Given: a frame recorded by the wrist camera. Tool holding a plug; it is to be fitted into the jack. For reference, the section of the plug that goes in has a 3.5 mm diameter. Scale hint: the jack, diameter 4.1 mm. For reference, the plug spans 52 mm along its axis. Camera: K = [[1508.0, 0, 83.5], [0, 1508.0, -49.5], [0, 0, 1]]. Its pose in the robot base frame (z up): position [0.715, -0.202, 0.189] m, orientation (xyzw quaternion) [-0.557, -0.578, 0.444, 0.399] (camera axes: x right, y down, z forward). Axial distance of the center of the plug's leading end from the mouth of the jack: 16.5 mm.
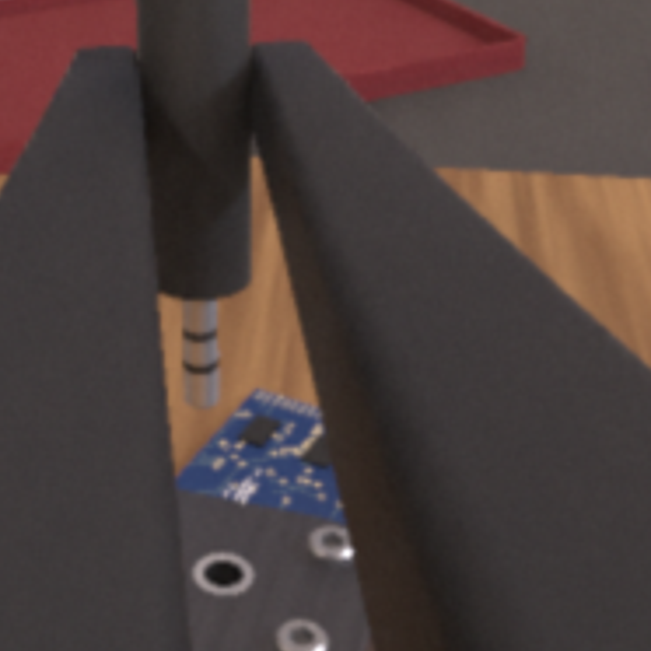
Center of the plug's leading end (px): (201, 403)
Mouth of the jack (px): (223, 573)
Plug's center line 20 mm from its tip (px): (197, 218)
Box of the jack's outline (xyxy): [202, 559, 244, 588]
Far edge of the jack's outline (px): (223, 559)
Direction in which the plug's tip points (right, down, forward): [0.04, 0.96, 0.27]
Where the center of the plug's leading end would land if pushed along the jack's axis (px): (202, 543)
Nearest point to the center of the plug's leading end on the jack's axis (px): (222, 430)
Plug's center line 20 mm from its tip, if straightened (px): (198, 220)

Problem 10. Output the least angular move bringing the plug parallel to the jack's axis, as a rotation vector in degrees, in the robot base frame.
[0, 1, 0]

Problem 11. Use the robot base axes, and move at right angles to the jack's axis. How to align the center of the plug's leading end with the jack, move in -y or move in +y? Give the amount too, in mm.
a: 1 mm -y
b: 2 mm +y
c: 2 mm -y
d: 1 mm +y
b

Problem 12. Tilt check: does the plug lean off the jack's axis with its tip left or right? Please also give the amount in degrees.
0 degrees

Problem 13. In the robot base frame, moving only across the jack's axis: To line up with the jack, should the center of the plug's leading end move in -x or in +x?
+x

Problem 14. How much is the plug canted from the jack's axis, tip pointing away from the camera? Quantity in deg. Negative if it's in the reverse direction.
-1

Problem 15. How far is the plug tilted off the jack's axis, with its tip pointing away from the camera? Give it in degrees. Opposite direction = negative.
-1

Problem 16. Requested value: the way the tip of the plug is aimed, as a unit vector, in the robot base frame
[0.02, 0.01, -1.00]

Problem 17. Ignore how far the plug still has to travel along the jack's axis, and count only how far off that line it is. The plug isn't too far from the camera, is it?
Yes, it is.

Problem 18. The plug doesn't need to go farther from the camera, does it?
No, it doesn't.

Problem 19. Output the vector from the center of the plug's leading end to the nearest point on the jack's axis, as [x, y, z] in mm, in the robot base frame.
[4.5, 2.0, 0.0]
